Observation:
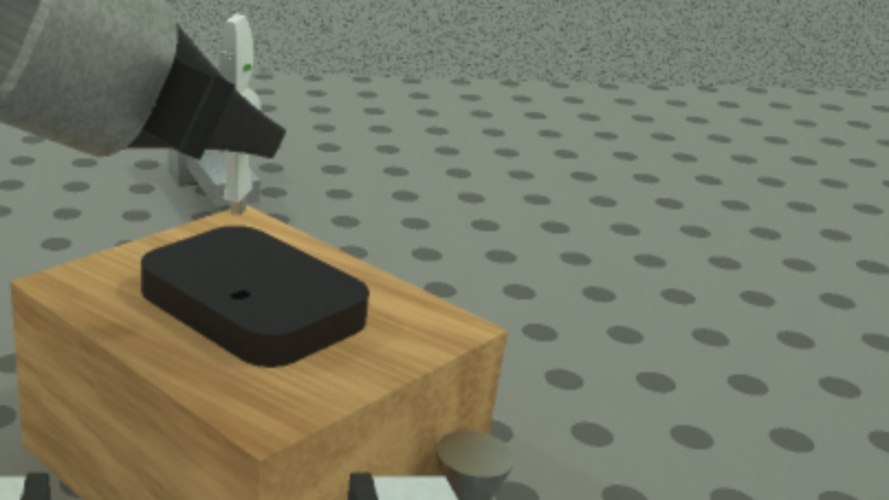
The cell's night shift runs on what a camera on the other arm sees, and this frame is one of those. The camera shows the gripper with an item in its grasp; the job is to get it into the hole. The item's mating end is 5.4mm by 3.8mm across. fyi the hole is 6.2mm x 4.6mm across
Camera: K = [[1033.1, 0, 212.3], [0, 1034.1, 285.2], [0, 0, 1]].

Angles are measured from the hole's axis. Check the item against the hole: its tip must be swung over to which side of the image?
Left
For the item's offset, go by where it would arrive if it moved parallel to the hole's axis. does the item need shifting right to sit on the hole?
yes
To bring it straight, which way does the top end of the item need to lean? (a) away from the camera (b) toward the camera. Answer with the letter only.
a
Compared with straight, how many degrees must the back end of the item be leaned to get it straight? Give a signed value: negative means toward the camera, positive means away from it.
+9°
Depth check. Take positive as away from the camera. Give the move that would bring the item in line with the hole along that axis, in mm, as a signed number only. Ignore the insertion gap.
+3
